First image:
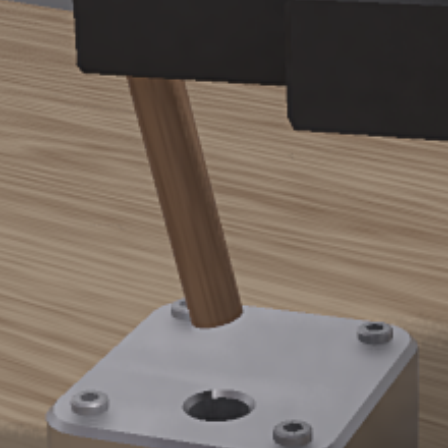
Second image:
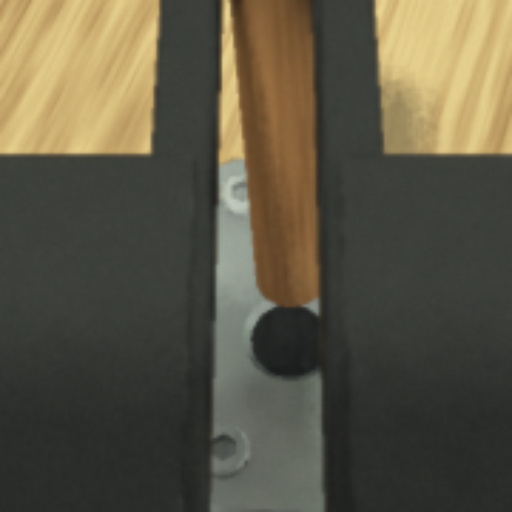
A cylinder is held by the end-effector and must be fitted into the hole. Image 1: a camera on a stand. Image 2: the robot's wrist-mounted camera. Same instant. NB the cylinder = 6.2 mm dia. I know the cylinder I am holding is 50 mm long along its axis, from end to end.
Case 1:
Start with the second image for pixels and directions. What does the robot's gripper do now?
Tilt the cylinder's upper end 4 deg to the right and 11 deg toward the viewer, pivoting on its tip. Then guide it straight in.
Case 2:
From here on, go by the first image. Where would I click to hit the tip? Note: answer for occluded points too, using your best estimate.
[217, 316]
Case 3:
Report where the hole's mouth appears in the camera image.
[219, 405]
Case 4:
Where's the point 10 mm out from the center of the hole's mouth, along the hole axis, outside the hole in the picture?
[215, 326]
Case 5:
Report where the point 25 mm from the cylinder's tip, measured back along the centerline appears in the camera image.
[164, 114]
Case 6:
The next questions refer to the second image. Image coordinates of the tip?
[291, 277]
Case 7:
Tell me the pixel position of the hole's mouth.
[290, 336]
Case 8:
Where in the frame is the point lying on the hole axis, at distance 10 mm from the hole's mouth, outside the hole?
[291, 282]
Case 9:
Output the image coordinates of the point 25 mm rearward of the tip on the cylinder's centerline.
[276, 61]
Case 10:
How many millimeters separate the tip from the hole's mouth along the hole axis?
11 mm
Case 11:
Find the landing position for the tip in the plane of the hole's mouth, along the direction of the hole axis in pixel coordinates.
[290, 339]
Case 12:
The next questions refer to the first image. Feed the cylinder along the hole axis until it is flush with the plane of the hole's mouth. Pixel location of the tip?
[221, 405]
